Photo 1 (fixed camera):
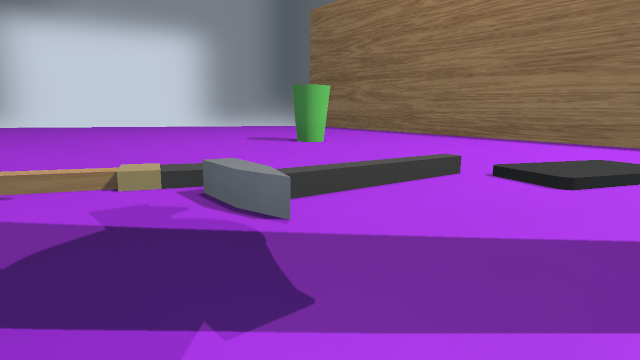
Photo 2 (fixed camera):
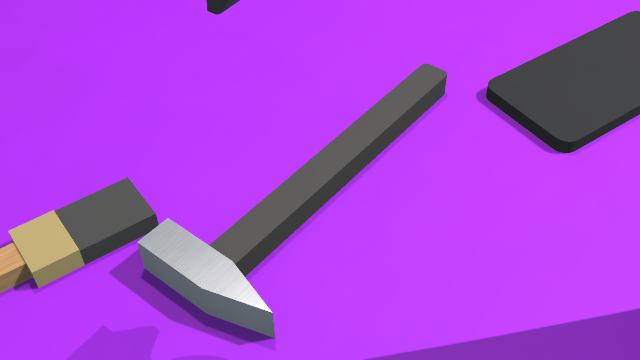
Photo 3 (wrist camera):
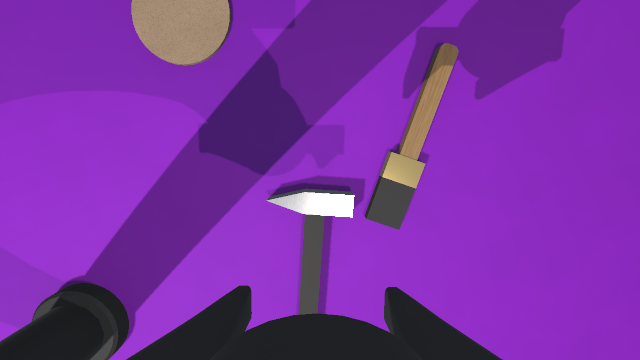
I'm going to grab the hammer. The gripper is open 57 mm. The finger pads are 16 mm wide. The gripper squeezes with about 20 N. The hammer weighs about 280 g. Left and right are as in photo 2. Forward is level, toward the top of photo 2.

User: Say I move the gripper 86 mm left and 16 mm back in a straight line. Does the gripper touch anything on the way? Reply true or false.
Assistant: false
